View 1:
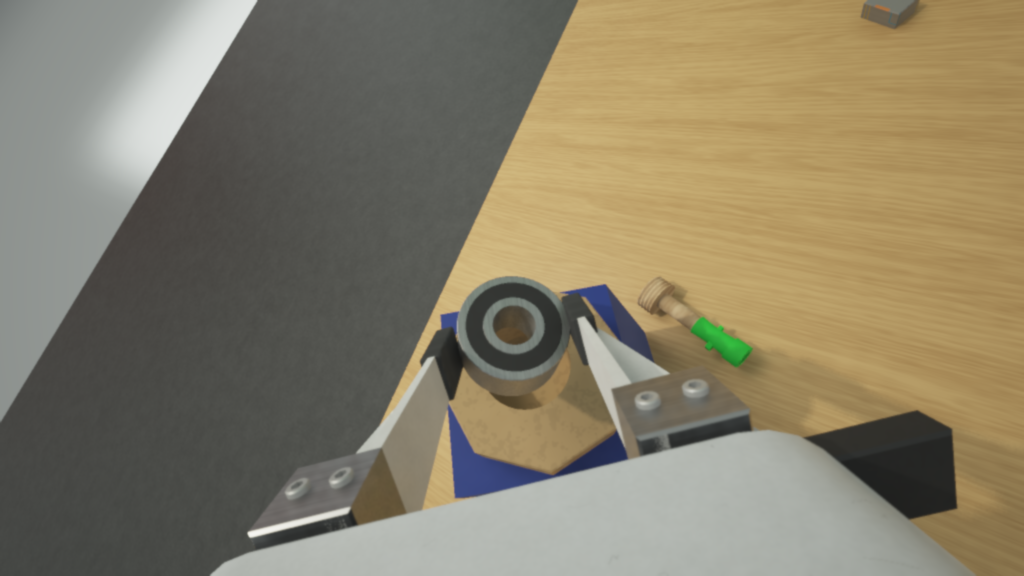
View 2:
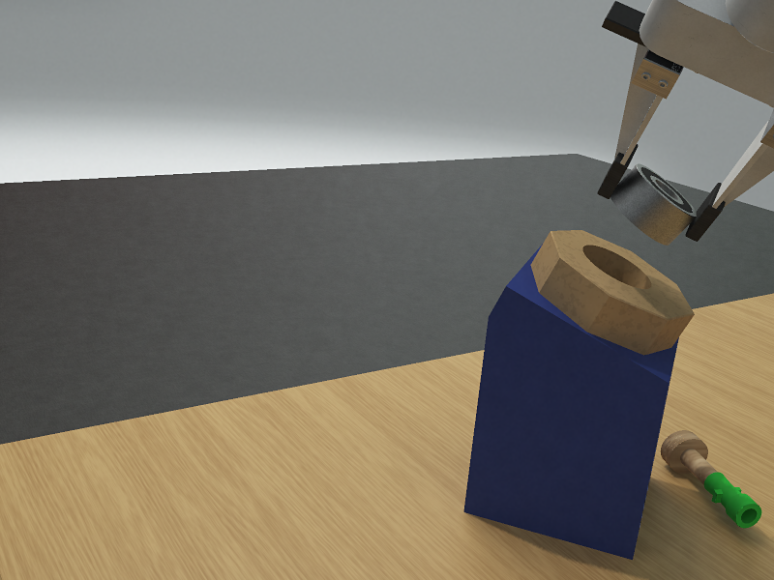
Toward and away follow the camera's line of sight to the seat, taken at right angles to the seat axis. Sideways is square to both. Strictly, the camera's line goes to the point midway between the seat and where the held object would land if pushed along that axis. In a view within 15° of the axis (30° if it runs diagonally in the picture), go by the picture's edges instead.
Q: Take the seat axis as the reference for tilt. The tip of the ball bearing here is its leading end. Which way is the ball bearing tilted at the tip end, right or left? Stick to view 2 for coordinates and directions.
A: Left
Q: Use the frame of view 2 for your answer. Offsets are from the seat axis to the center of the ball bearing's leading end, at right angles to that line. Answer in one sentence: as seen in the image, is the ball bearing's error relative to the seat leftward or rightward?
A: Its error is leftward.
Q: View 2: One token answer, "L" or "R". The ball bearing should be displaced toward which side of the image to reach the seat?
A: R
